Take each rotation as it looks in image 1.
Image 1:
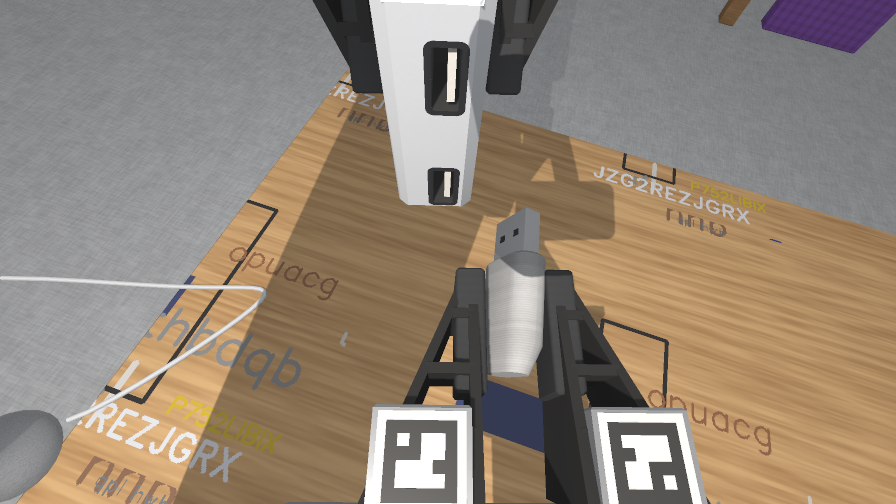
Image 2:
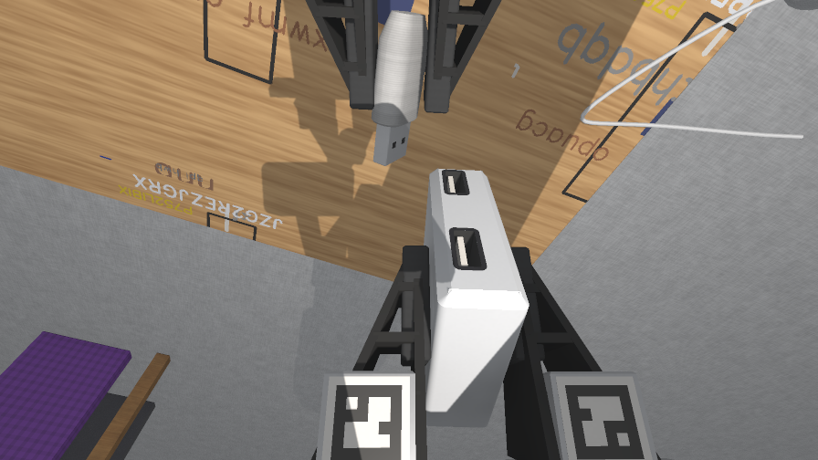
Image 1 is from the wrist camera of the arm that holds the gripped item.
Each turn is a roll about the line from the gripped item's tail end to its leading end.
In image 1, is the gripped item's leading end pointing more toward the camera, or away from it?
Away
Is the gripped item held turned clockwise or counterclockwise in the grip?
Clockwise
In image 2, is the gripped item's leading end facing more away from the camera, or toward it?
Away
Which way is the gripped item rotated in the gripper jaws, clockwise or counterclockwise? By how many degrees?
Clockwise, 28°
